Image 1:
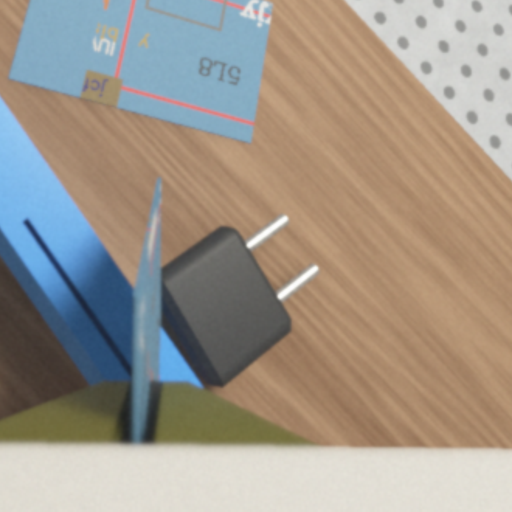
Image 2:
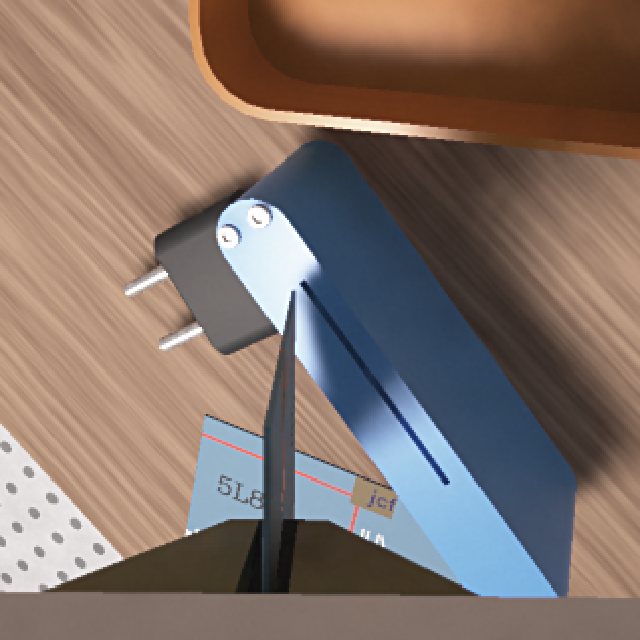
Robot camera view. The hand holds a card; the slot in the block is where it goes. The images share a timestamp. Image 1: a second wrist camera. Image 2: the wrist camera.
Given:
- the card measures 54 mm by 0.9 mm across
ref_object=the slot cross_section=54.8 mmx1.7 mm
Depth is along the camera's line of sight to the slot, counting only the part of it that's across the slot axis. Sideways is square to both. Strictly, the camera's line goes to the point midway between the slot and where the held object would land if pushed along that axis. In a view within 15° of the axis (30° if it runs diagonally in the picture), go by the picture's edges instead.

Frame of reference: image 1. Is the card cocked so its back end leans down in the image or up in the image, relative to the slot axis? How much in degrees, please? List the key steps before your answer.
Leading end at [158, 287]
50 mm back along its center line: [148, 377]
If it were straight, that would be at [236, 293]
The difference has a component of 84.5 px down in the image
At about 5.86 px/mm, that's 84.5 / 5.86 = 14.4 mm
Its back end leans asin(14.4 / 50) = 17° that way, so its leading end points up in the image
Answer: 17° down

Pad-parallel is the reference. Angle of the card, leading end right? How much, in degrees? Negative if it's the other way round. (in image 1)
0

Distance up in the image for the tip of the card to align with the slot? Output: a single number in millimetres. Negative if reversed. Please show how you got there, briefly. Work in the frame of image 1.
Leading end at [158, 287], slot at [87, 310]
Gap along the axis ≈ 9.3 mm
Pushed straight in, it lands at [148, 286]
Its miss has a component of 22.9 px up in the image
Scale that way ≈ 4.16 px/mm
Offset = 22.9 / 4.16 = 5.5 mm
Answer: -5.5

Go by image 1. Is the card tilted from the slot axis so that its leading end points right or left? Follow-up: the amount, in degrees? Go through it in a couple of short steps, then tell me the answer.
Leading end at [158, 287]
50 mm back along its center line: [148, 377]
If it were straight, that would be at [236, 293]
The difference has a component of 79.6 px left
At about 5.18 px/mm, that's 79.6 / 5.18 = 15.4 mm
Its back end leans asin(15.4 / 50) = 18° that way, so its leading end points right
Answer: 18° right

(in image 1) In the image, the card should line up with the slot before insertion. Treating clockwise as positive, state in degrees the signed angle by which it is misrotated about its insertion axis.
+35°

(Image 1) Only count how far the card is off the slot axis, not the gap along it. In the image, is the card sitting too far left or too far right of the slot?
Right
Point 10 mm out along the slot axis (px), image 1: [96, 312]
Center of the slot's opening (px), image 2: [375, 383]
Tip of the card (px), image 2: [292, 415]
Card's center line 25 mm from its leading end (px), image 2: [288, 459]
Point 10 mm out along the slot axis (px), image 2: [362, 409]
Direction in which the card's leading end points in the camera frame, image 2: [0.01, 0.00, 1.00]
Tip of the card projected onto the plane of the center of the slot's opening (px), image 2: [307, 391]

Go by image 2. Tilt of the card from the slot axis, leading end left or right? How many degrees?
9° left
